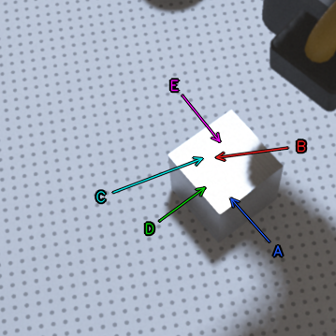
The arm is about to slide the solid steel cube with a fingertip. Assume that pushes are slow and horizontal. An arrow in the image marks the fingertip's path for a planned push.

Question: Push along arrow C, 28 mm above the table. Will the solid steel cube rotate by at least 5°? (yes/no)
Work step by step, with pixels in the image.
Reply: The push goes from (113, 192) to (201, 158).
In the image, it goes mostly right.
The center of mass is at (224, 177).
The push's line passes above the center of mass.
Pushing right, above the center of mass, turns it clockwise.
Answer: yes
